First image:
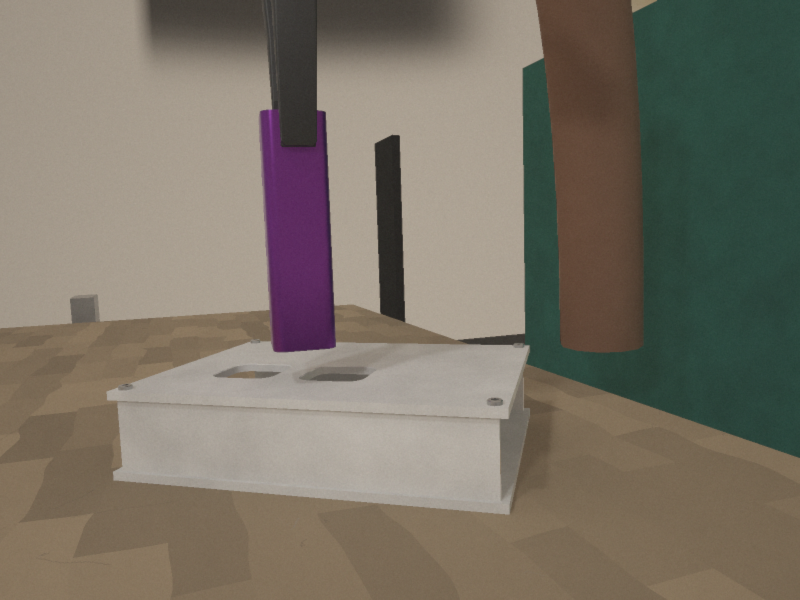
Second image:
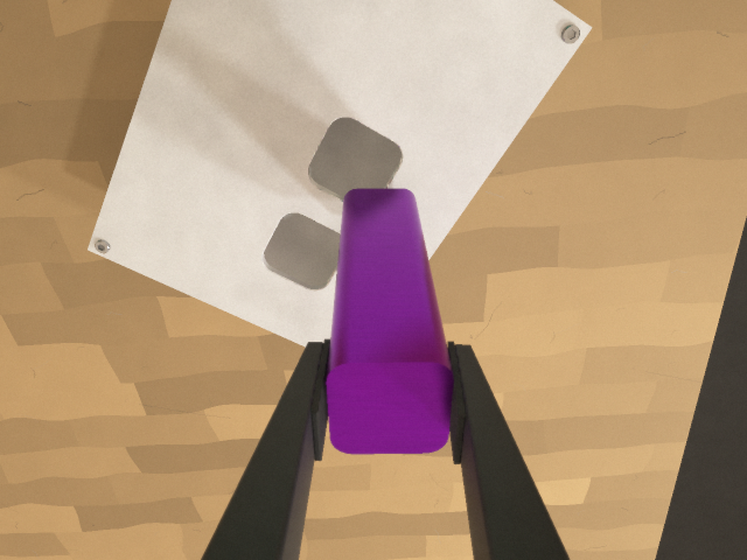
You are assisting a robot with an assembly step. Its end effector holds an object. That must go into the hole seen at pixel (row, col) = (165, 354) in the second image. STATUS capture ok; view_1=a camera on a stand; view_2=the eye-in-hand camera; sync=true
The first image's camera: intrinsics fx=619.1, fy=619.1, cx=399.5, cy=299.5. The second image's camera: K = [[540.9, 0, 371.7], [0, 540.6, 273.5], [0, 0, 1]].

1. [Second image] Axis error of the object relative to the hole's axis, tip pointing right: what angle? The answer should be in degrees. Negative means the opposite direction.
-1.4
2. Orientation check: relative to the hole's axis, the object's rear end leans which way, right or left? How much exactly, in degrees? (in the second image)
Right, 1.4°
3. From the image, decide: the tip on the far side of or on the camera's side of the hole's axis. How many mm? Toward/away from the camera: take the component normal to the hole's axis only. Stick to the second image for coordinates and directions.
Far side, 16 mm
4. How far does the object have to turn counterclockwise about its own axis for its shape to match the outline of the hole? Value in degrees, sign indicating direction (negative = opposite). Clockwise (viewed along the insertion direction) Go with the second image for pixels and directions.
-29.7
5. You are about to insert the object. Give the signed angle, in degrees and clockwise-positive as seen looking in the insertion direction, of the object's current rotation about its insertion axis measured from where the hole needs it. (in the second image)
-29.7°
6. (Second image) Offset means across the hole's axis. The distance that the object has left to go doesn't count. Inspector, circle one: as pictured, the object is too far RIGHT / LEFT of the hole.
Right
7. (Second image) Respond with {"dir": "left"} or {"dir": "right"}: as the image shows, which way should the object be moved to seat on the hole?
{"dir": "left"}
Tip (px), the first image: [303, 344]
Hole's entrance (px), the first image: [338, 373]
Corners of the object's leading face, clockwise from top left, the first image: [270, 341], [328, 337], [337, 348], [274, 353]
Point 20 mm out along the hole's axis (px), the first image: [336, 331]
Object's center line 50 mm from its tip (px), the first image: [297, 234]
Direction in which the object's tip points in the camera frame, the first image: [0.03, 0.99, 0.13]
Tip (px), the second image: [379, 222]
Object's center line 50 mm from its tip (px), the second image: [383, 290]
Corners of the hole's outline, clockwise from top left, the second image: [337, 110], [409, 150], [369, 215], [301, 179]
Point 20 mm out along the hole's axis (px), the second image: [352, 182]
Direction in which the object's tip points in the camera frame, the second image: [-0.01, -0.50, 0.87]
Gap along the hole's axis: 17 mm
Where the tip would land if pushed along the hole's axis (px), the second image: [379, 205]
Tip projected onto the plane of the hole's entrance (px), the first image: [304, 380]
